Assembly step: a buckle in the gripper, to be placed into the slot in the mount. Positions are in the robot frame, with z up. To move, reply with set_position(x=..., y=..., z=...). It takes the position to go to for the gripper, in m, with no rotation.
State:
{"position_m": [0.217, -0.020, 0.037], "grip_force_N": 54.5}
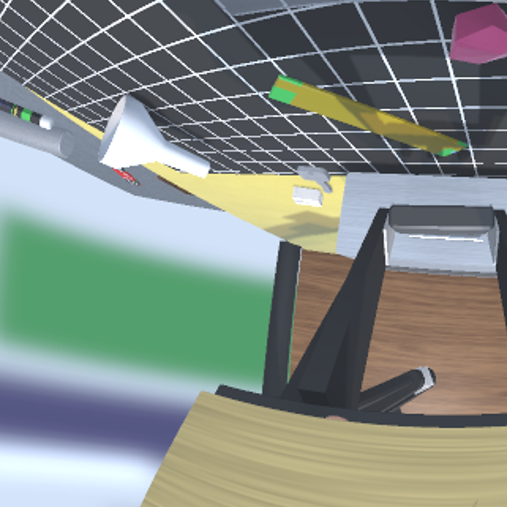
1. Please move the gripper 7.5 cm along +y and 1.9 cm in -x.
set_position(x=0.198, y=0.055, z=0.037)
